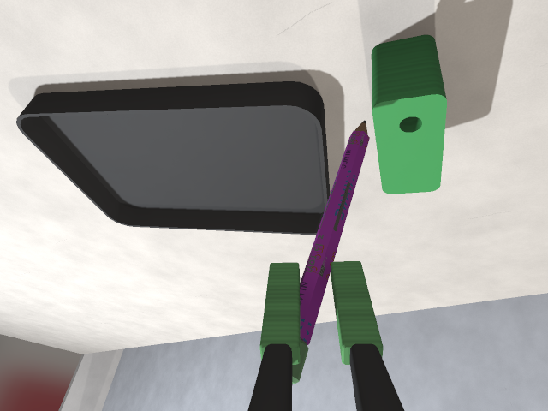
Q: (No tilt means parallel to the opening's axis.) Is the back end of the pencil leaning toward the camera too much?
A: Yes
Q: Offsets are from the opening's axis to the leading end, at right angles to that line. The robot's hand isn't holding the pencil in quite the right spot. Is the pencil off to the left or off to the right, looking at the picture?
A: It's off to the left.
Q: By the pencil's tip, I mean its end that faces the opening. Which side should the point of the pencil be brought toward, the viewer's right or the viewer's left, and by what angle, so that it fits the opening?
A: The viewer's left, 11°
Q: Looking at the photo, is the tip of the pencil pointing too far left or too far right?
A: It's pointing too far right.
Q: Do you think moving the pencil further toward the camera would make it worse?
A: Yes
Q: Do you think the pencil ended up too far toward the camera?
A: Yes
